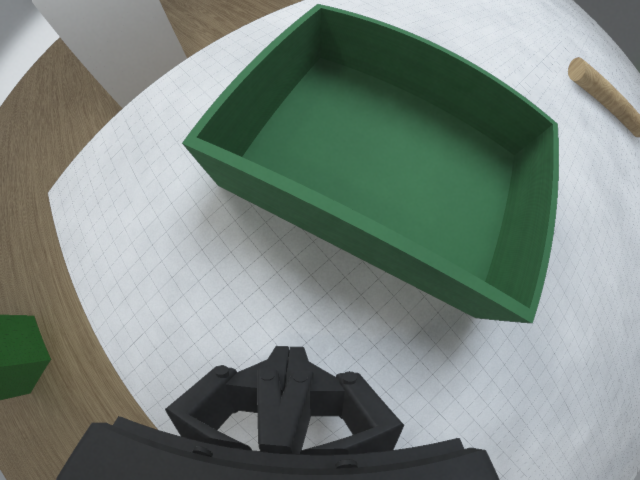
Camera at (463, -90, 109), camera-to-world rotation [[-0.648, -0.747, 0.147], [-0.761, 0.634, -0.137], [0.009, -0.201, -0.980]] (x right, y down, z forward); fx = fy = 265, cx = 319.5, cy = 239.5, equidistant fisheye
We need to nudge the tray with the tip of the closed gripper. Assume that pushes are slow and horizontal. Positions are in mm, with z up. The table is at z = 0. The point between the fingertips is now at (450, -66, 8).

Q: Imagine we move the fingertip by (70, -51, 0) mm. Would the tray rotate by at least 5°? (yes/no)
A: yes

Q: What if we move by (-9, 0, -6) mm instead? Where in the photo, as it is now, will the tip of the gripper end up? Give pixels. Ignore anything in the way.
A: (306, 371)

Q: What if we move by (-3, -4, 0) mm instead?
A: (303, 360)
